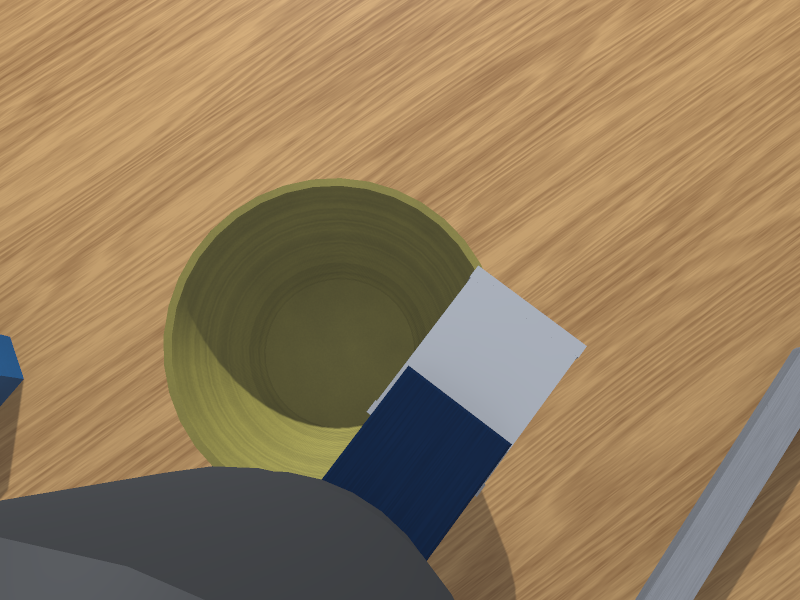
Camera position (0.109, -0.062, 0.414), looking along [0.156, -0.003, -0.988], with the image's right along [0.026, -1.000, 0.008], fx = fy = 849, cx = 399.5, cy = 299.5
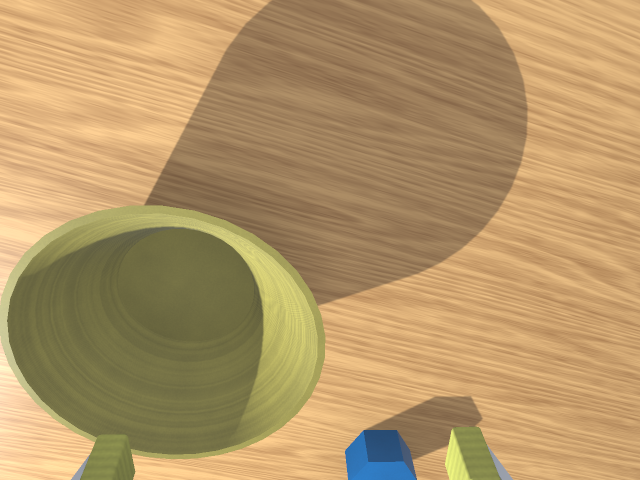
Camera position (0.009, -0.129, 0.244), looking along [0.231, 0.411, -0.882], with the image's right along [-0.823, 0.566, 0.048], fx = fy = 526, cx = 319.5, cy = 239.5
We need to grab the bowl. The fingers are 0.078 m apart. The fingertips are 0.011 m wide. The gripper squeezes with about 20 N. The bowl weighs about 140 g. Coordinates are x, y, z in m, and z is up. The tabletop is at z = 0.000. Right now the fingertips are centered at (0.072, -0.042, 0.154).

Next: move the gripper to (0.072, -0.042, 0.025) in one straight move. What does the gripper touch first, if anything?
The bowl

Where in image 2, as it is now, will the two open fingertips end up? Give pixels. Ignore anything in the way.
(207, 221) and (375, 221)

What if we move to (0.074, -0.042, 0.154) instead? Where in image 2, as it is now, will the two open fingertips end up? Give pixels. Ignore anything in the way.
(126, 456) and (441, 449)
